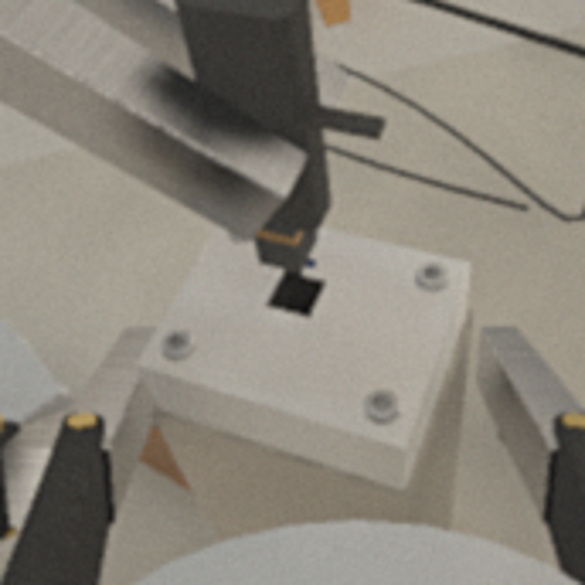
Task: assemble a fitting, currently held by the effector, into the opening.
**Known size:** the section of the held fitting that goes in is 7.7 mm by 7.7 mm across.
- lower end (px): [289, 252]
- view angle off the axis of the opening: 36 degrees
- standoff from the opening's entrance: 11.8 mm
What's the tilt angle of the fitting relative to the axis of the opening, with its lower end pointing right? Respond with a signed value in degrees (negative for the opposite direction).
0
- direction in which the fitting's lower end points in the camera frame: [0.11, 0.58, 0.81]
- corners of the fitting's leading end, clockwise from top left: [277, 230], [318, 240], [301, 275], [259, 264]
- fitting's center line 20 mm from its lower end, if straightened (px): [273, 168]
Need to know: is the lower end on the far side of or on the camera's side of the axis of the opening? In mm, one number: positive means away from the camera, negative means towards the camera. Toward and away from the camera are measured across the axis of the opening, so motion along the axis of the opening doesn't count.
0.0
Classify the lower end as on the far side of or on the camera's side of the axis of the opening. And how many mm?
0.0 mm
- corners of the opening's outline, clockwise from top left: [283, 269], [327, 281], [309, 318], [265, 306]
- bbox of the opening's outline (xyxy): [265, 269, 327, 318]
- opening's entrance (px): [296, 293]
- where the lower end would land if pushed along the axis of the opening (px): [296, 293]
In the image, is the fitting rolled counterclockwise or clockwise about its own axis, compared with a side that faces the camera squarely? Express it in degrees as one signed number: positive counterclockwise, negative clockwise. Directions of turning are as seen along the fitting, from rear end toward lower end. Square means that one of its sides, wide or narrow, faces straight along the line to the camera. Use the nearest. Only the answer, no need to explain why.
-31
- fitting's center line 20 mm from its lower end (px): [273, 168]
